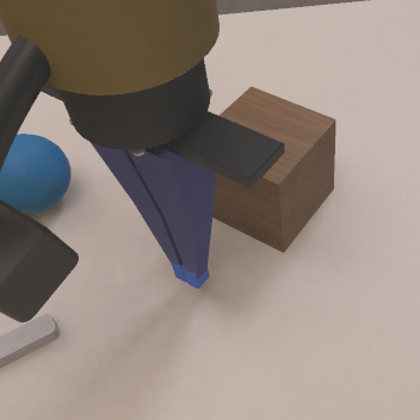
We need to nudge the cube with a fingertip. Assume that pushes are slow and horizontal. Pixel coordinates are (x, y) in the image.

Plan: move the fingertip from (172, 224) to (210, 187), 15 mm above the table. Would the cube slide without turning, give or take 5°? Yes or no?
No
